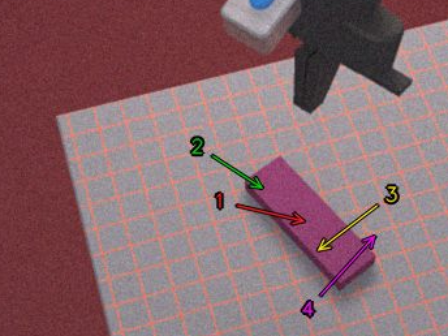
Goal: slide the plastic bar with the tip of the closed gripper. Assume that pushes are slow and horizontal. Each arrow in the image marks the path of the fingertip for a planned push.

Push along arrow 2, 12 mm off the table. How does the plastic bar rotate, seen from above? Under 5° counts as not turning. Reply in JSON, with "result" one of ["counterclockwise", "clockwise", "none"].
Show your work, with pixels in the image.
The push goes from (212, 155) to (261, 187).
In the image, it goes mostly right.
The center of mass is at (308, 221).
The push's line passes through the center of mass.
Pushing right, through the center of mass, slides it with almost no turn.
Answer: {"result": "none"}
